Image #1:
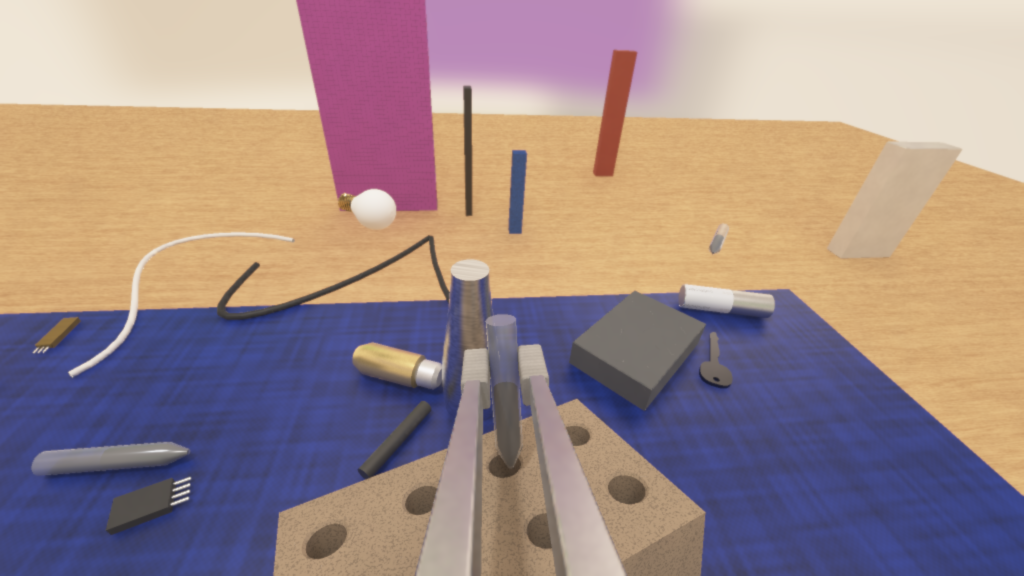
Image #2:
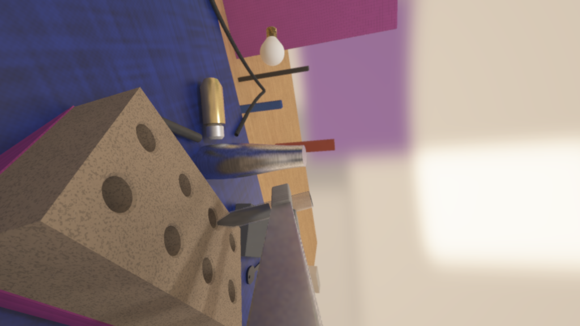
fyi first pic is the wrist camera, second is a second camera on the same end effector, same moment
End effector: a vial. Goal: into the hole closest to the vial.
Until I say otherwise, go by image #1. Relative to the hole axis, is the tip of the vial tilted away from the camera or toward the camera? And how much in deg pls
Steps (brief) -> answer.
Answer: Tip at (510, 465)
50 mm back along its center line: (503, 352)
If it were straight, that would be at (497, 354)
The difference has a component of 1.1 px away from the camera
At about 1.33 px/mm, that's 1.1 / 1.33 = 0.8 mm
Its back end leans asin(0.8 / 50) = 1° that way, so its tip points toward the camera
Answer: Toward, 1°

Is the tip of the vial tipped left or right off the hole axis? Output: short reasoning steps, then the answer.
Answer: Tip at (510, 465)
50 mm back along its center line: (503, 352)
If it were straight, that would be at (497, 354)
The difference has a component of 5.2 px right
At about 2.77 px/mm, that's 5.2 / 2.77 = 1.9 mm
Its back end leans asin(1.9 / 50) = 2° that way, so its tip points left
Answer: Left

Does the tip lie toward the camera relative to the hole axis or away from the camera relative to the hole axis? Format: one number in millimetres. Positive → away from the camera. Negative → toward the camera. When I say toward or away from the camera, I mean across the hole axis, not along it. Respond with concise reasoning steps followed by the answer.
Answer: Image #1: tip at (510, 465), hole at (504, 463)
Image #2: tip at (216, 223), hole at (213, 217)
Let g be the gap along the axis, d the offset away from image #1's camera, and s the offset to the right in image #1
s ≈ 2.3 mm
In image #1 it looks -1.3 mm out along the axis: 0.74 g + 0.67 d - 0.01 s = -1.3
In image #2 it looks 1.1 mm out along the axis: 0.93 g + 0.32 d + 0.19 s = 1.1
Solving: g = 2.2 mm, d = -4.3 mm
Answer: -4.3

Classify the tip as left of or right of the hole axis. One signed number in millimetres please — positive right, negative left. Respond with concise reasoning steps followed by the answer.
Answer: Tip at (510, 465), hole at (504, 463)
Gap along the axis ≈ 2.2 mm
Pushed straight in, it lands at (511, 470)
Its miss has a component of 5.8 px right
Scale that way ≈ 2.47 px/mm
Offset = 5.8 / 2.47 = 2.3 mm
Answer: +2.3
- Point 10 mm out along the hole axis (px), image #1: (502, 443)
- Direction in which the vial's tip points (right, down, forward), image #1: [0.06, 0.95, 0.30]
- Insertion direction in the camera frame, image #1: [0.09, 0.94, 0.31]
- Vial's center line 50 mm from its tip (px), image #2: (291, 204)
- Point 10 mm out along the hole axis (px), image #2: (228, 213)
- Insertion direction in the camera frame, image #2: [-0.96, 0.28, 0.02]
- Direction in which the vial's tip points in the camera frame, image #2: [-0.97, 0.25, -0.01]
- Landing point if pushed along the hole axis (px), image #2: (213, 224)
